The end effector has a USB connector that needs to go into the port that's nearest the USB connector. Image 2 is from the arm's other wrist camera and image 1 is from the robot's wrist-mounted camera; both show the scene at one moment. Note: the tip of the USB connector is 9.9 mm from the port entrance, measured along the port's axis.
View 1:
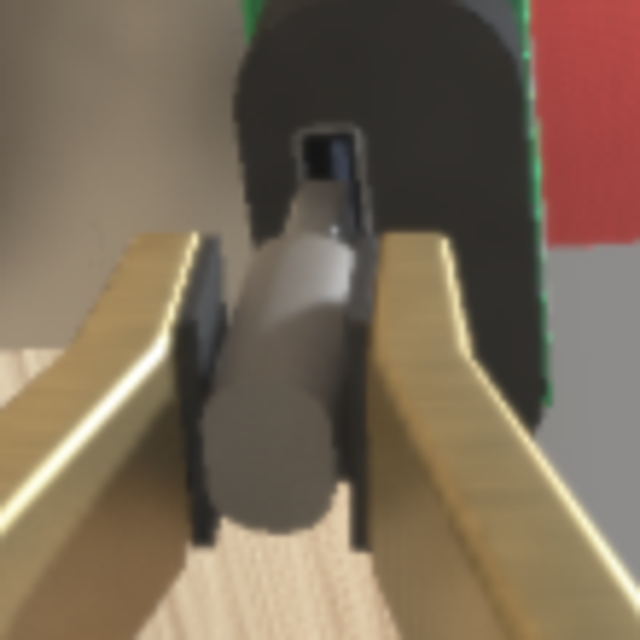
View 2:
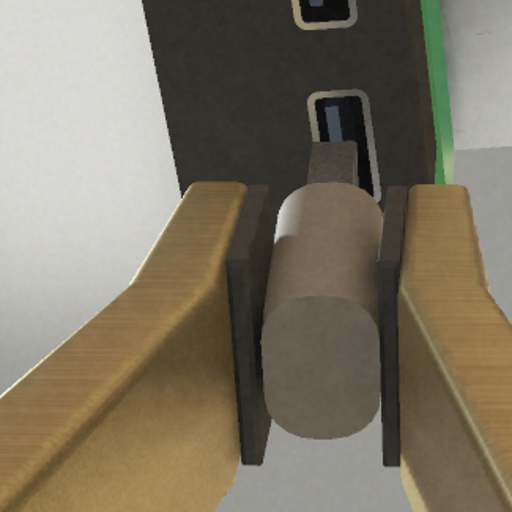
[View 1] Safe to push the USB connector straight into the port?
Not yet. Swing the USB connector's back end 2° to the right and 4° nearer to the camera, pivoting on its tip. Turn it 5° anticlockwise, as seen from its back end. Then guide it straight in.
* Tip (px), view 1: (326, 237)
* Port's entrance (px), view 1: (334, 193)
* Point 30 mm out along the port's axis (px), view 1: (306, 347)
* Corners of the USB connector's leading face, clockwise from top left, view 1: (299, 177), (349, 178), (353, 296), (304, 294)
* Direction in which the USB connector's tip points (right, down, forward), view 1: [0.05, -0.50, 0.86]
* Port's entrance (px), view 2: (344, 149)
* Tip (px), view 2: (336, 194)
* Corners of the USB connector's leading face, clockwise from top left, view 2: (311, 140), (356, 140), (360, 246), (316, 247)
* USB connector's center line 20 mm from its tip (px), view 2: (328, 287)
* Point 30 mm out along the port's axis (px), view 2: (318, 298)
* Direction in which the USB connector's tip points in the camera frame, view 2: [-0.06, -0.45, 0.89]
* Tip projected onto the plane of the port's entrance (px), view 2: (344, 150)
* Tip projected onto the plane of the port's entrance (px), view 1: (334, 192)
